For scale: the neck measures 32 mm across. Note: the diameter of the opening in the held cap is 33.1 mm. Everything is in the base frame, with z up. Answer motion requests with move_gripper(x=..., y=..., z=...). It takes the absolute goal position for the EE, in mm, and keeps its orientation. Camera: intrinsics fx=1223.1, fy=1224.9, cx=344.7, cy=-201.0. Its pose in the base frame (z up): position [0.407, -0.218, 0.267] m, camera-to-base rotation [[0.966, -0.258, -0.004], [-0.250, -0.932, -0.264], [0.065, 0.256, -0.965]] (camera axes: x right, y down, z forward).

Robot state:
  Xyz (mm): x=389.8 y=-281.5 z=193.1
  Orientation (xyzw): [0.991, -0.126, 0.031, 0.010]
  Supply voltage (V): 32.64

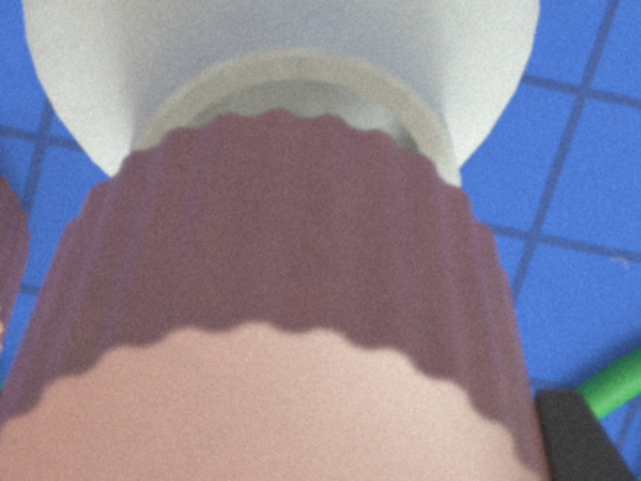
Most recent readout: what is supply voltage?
32.64 V
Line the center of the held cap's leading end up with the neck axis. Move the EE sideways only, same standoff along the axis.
move_gripper(x=391.2, y=-282.1, z=193.1)
